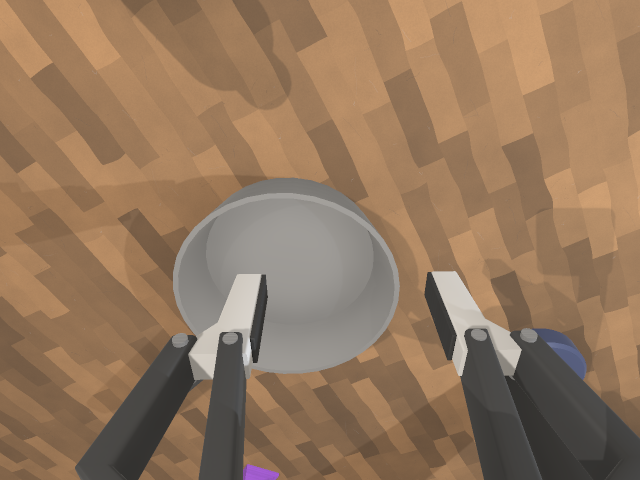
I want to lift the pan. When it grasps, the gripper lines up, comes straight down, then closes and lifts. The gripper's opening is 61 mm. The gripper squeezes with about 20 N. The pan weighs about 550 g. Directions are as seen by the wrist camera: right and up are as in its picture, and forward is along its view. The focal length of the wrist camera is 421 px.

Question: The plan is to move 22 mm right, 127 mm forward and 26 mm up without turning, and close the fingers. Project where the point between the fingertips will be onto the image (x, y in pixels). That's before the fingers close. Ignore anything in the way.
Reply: [366, 226]

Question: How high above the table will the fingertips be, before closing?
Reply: 23 mm

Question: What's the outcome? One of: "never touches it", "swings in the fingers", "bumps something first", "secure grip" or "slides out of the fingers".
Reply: swings in the fingers

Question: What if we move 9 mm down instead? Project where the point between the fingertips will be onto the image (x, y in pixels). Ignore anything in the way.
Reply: [346, 307]

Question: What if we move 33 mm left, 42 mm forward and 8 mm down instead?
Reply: [273, 291]

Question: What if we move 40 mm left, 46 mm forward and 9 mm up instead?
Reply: [258, 256]

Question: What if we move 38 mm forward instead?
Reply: [341, 275]
